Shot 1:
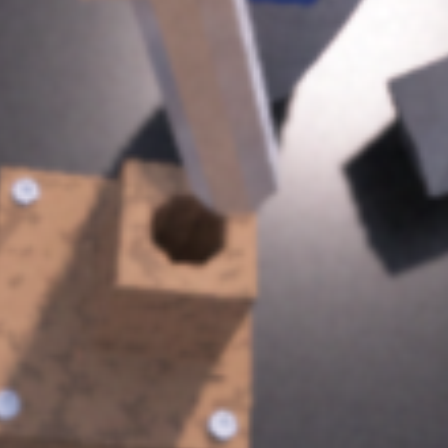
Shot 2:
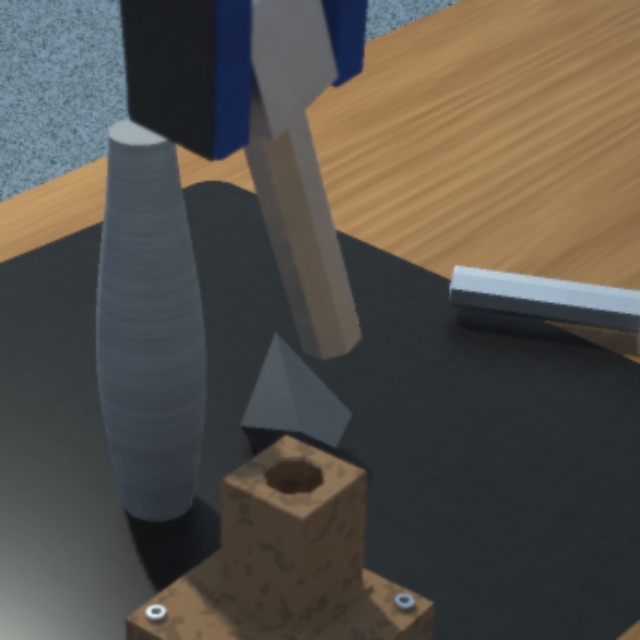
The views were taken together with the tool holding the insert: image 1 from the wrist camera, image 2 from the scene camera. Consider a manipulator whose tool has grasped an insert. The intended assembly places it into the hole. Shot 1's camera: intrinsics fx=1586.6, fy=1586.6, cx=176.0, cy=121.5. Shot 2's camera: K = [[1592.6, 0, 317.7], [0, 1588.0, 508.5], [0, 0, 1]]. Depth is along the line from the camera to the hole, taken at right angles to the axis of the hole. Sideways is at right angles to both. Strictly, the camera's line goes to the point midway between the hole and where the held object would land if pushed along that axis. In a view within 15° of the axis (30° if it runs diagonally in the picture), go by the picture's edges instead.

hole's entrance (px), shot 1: (189, 228)
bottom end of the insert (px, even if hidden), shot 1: (236, 177)
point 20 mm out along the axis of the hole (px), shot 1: (210, 182)
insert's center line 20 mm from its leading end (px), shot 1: (219, 114)
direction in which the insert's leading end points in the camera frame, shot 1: [0.16, 0.49, 0.86]
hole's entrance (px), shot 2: (294, 474)
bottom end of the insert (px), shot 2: (331, 337)
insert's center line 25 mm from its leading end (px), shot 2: (308, 254)
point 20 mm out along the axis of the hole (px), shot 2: (295, 404)
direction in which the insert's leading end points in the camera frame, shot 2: [0.20, 0.62, 0.76]
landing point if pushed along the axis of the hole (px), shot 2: (326, 489)
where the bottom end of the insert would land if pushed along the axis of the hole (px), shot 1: (187, 277)

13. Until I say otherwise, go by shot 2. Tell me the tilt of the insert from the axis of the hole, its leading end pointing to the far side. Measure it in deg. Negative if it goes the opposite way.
14.9

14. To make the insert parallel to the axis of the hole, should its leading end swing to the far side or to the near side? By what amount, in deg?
14.9 degrees to the near side

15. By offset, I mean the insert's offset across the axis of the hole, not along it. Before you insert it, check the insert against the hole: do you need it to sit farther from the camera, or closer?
Farther

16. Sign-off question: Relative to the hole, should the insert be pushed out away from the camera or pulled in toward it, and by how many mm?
Out away from the camera, 5.7 mm

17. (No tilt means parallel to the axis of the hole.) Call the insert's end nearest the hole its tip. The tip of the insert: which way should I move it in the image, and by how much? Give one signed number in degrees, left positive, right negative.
12.5°

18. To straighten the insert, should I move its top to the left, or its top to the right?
Top to the right

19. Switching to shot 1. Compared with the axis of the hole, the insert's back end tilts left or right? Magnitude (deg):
18.4 degrees left
